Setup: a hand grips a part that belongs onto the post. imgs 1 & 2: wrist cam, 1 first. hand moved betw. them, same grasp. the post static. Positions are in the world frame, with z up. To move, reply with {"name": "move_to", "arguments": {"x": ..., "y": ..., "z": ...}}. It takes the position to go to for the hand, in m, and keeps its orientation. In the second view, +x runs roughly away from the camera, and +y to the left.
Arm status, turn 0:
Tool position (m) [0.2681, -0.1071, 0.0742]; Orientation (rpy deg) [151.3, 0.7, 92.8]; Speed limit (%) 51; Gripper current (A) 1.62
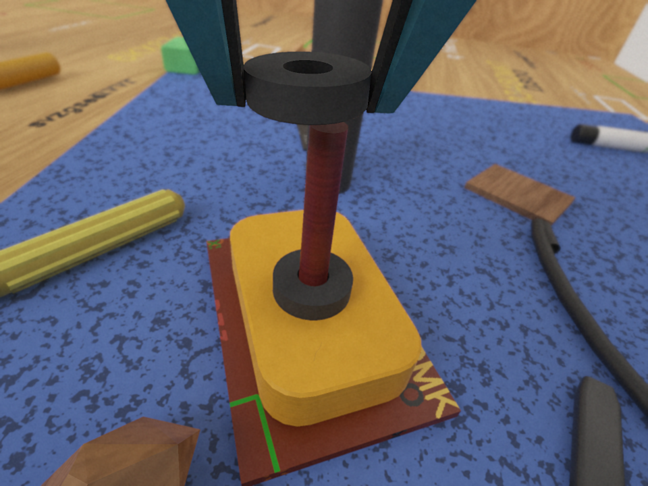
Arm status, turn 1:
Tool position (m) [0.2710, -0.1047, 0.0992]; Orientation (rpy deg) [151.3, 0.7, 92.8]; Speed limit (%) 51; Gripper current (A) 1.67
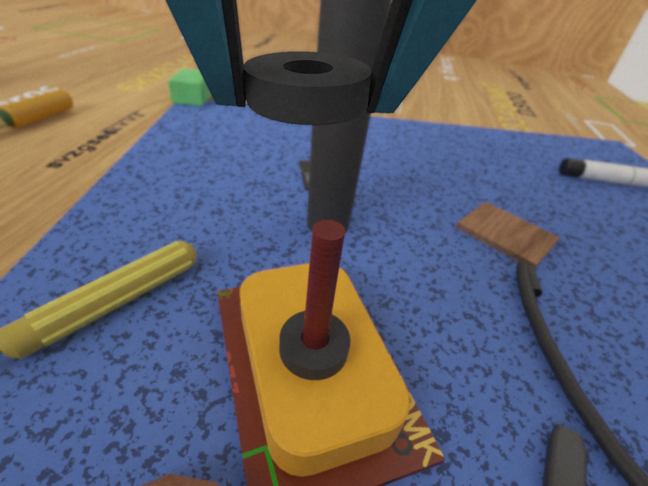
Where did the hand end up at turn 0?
[0.2681, -0.1071, 0.0742]
